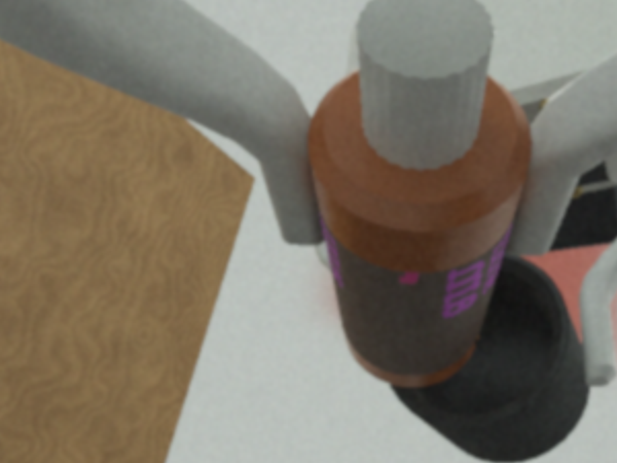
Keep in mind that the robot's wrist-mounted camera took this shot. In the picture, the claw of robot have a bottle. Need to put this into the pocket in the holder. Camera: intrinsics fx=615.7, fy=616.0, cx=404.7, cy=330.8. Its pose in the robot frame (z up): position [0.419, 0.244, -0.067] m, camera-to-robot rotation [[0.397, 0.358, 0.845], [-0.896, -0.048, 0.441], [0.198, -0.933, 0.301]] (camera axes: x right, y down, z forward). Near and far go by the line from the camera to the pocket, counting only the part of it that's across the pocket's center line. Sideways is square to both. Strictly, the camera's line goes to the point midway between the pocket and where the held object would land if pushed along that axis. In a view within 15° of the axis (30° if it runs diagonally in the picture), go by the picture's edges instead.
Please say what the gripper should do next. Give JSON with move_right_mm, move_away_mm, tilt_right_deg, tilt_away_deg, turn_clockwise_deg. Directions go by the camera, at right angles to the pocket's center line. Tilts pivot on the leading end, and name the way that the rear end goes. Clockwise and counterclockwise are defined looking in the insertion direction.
{"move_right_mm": 7.6, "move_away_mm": -5.3, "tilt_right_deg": -18, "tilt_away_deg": 15, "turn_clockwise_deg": 0}
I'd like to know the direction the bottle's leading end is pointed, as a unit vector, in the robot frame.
[0.91, 0.39, -0.11]
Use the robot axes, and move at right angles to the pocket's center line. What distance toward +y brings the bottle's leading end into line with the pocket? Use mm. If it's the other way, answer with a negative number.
-9.1
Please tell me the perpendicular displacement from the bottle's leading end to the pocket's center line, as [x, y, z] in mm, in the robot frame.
[0.1, -9.1, 2.1]
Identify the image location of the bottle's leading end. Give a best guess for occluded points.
(410,327)
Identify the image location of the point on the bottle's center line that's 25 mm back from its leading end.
(414,256)
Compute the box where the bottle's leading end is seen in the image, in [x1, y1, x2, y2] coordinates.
[354, 278, 466, 380]
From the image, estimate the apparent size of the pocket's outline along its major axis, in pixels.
161 px
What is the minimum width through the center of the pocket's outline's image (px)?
139 px
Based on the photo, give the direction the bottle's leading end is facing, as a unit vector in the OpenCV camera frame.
[-0.01, 0.41, 0.91]
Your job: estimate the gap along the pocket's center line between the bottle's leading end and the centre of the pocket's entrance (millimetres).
6.8 mm
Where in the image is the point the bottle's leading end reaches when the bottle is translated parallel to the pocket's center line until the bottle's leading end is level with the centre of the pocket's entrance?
(424,341)
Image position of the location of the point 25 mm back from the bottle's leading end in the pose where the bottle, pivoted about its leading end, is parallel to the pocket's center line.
(348,260)
